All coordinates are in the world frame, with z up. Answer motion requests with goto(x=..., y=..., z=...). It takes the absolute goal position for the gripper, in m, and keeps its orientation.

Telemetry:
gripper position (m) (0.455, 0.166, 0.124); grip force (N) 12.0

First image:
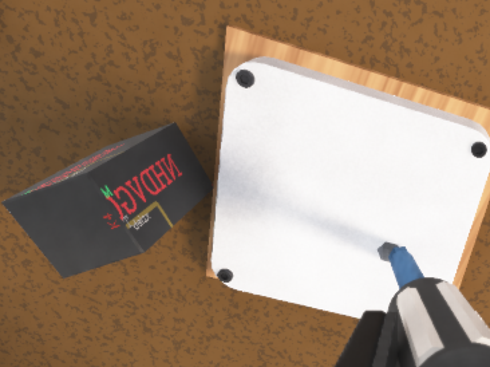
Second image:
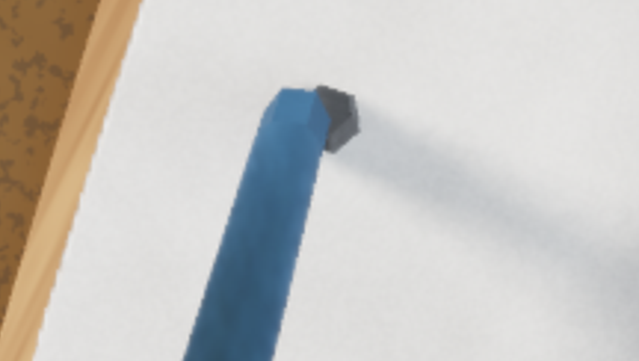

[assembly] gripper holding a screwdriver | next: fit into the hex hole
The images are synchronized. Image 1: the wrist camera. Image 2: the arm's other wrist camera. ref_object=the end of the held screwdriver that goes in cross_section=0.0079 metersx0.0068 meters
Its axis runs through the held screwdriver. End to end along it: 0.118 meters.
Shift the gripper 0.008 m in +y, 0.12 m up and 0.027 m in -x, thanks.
goto(x=0.428, y=0.174, z=0.244)
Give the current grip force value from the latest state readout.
12.0 N
